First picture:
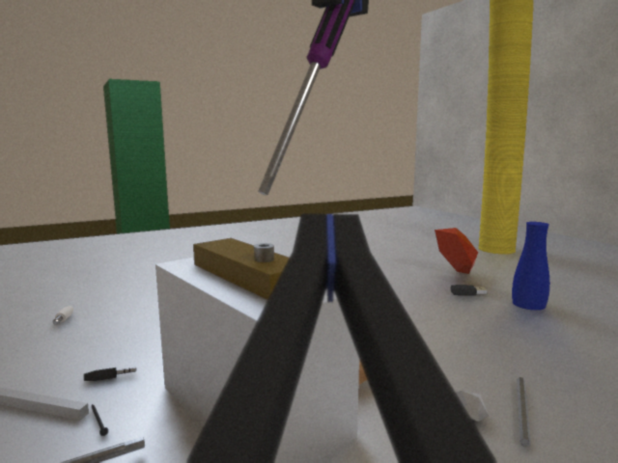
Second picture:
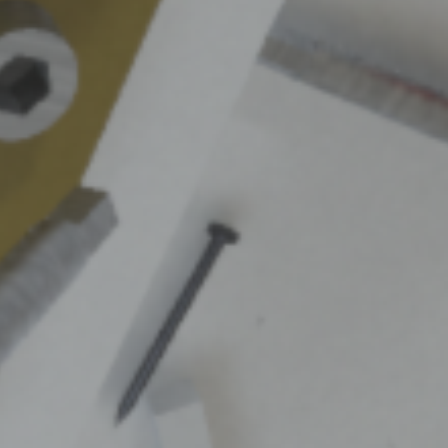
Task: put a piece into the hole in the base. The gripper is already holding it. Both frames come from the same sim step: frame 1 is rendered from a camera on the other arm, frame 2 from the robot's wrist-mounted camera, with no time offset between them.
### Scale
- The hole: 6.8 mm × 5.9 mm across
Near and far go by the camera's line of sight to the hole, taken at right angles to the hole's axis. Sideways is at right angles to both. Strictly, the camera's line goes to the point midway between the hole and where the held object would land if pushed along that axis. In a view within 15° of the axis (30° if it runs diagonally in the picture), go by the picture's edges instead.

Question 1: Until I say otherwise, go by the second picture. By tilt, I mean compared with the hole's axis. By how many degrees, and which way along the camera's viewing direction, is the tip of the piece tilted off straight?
21.3° away from the camera
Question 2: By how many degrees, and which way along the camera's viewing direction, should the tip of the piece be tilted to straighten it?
21.3° toward the camera
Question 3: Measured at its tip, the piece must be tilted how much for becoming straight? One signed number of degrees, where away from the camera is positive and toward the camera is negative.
-21.3°
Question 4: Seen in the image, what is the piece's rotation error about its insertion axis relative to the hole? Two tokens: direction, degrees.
anticlockwise 11.8
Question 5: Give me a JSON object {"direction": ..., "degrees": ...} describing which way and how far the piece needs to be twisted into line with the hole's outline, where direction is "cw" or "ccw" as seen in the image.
{"direction": "cw", "degrees": 11.8}
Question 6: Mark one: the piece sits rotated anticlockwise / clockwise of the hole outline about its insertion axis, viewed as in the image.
anticlockwise
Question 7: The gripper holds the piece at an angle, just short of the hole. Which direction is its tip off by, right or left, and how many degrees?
Right, 22.8 degrees
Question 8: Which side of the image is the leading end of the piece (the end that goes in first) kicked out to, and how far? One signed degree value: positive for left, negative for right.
-22.8°
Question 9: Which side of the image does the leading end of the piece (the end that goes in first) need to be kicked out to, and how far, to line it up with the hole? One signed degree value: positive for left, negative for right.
22.8°
